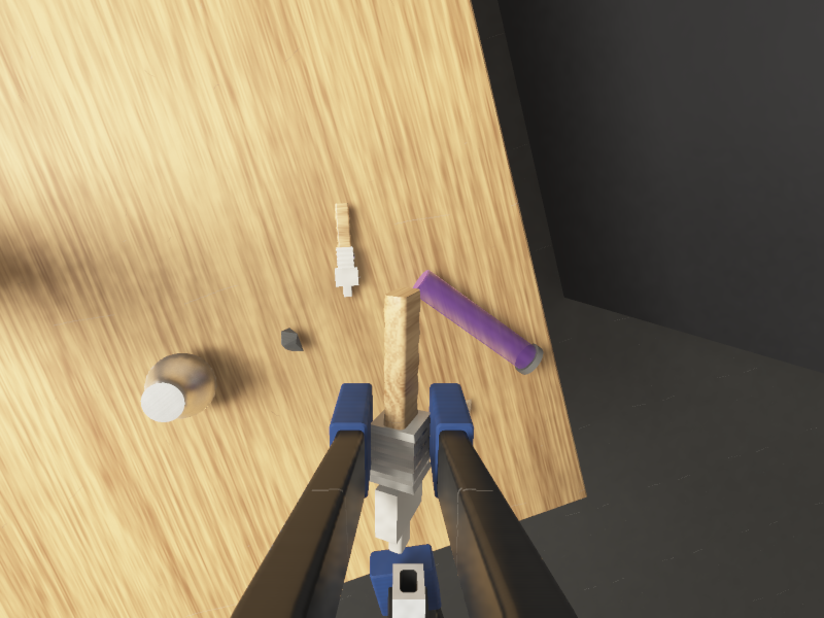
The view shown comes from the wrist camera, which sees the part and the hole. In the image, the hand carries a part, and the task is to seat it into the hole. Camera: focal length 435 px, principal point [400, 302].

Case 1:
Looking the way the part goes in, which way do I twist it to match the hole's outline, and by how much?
Counterclockwise, 24°
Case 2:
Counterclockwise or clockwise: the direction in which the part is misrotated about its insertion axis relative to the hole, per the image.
clockwise
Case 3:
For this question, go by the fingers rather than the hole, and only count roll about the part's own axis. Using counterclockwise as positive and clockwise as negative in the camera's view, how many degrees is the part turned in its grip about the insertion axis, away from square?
-24°
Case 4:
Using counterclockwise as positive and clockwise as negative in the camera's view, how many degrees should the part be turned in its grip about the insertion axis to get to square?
+24°
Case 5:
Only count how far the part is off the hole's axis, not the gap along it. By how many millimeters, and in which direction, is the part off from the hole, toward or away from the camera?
1.1 mm away from the camera
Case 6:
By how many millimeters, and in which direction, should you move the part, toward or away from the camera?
1.1 mm toward the camera
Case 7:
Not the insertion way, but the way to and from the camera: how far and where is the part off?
1.1 mm too far from the camera
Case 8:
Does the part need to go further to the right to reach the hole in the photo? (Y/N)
Y
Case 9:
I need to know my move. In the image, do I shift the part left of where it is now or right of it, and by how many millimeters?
Right of it, 2.7 mm
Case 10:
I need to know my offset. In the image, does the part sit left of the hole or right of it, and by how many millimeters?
Left of it, 2.7 mm
